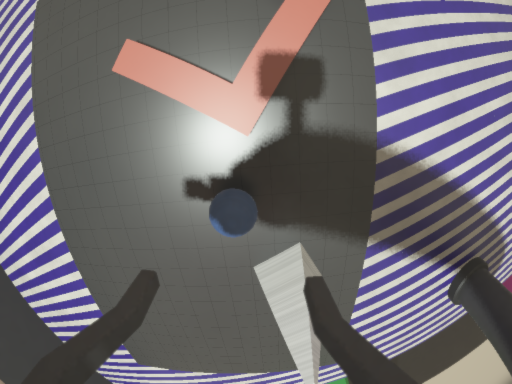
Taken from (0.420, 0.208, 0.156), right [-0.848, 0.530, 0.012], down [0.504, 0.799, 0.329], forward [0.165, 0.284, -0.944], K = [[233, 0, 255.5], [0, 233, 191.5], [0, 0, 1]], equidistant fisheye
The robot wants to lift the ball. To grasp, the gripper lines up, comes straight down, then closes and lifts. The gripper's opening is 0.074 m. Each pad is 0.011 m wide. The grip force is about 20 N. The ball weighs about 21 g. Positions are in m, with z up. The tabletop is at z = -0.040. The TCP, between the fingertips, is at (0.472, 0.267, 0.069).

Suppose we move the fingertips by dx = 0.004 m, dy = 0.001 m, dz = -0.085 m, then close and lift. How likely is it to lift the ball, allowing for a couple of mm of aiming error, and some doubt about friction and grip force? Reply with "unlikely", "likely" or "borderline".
likely

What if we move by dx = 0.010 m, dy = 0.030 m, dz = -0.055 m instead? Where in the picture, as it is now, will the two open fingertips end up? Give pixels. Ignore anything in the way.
(198, 264) and (295, 266)

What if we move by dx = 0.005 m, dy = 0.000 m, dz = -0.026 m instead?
(166, 254) and (288, 259)

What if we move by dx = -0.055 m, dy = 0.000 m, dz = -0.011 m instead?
(247, 221) and (388, 220)

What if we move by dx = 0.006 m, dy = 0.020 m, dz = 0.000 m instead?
(176, 307) and (310, 310)
